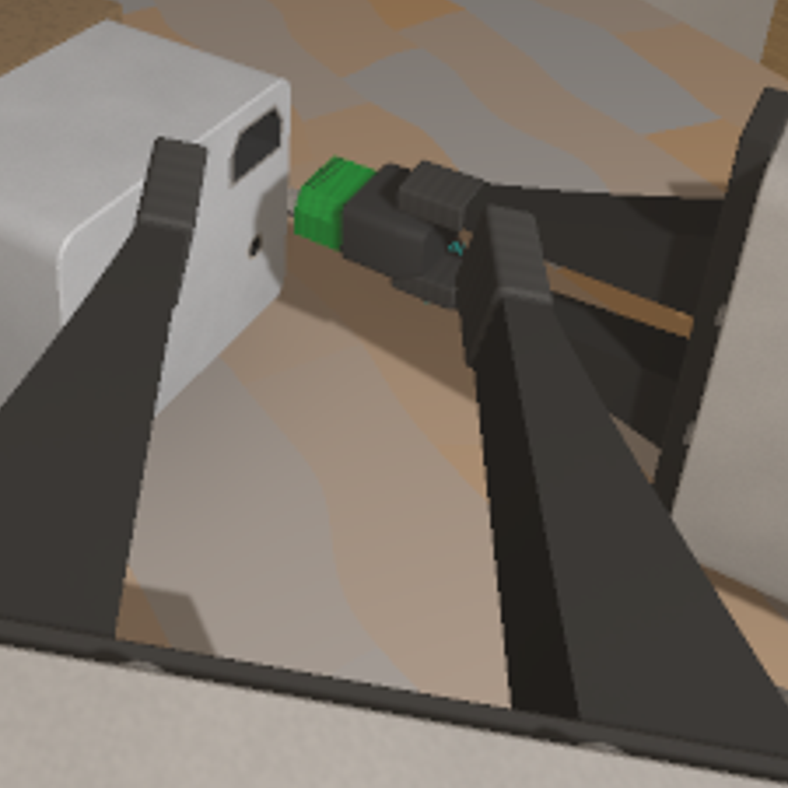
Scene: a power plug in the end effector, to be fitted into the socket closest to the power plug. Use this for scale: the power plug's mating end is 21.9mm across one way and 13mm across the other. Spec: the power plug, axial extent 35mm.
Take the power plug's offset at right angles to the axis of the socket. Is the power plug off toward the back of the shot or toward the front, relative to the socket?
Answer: Toward the back

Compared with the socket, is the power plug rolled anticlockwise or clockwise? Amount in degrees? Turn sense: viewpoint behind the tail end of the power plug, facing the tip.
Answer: anticlockwise, 3 degrees

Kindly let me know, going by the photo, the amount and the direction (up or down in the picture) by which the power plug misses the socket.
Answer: Down, 6.0 mm

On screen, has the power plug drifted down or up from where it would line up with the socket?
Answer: Down
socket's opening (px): (257, 142)
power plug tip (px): (317, 190)
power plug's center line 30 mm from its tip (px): (423, 231)
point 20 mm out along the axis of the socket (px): (323, 167)
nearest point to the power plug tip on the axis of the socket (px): (319, 165)
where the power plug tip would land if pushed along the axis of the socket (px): (256, 166)
